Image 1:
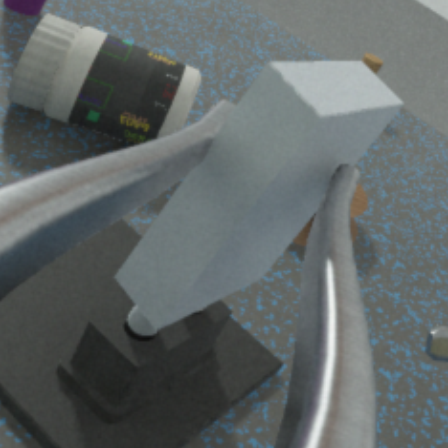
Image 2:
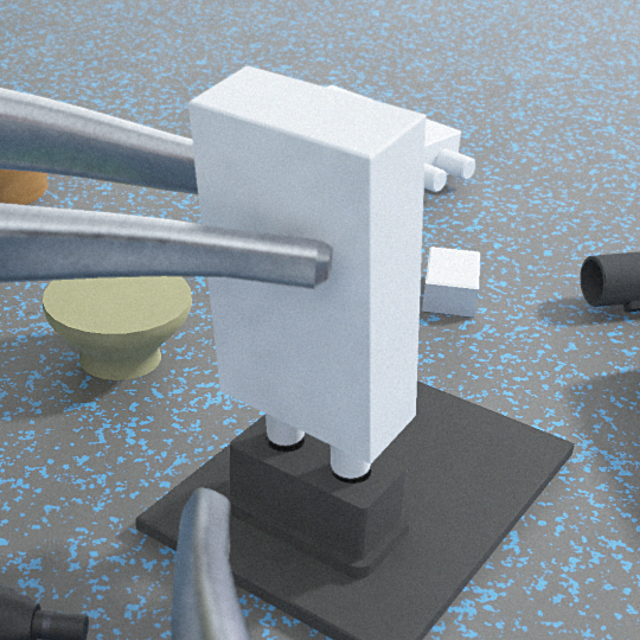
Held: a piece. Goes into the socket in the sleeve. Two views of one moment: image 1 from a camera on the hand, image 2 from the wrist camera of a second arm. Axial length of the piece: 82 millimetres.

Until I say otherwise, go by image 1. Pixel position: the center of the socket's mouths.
[166, 315]
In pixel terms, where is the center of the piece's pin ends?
[168, 311]
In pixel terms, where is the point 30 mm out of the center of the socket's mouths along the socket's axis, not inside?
[212, 228]
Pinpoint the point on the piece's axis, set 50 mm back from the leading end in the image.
[269, 181]
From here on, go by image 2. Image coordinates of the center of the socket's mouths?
[317, 454]
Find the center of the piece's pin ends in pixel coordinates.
[317, 449]
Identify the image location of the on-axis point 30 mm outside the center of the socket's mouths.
[325, 337]
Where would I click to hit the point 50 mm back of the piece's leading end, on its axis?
[309, 259]
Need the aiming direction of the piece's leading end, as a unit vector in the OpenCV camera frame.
[0.08, 0.79, 0.61]
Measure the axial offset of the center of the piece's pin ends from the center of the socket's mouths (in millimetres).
1.5 mm
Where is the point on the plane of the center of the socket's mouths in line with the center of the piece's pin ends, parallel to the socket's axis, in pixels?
[317, 454]
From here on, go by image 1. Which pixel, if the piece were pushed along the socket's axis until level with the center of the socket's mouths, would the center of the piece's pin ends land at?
[166, 315]
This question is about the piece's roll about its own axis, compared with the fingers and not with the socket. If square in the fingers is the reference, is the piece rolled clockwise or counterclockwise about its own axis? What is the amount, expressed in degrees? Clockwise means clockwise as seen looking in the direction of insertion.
Clockwise, 25°
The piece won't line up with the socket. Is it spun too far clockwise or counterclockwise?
It's spun 2° too far clockwise.
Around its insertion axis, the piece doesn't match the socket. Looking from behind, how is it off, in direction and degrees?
Clockwise by 2°
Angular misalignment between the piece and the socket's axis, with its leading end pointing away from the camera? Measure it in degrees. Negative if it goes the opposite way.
+4
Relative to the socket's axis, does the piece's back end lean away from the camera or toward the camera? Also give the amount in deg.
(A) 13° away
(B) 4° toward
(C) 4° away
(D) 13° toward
B
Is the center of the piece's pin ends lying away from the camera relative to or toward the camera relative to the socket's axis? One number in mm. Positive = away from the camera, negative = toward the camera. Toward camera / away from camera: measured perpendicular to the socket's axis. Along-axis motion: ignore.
0.0
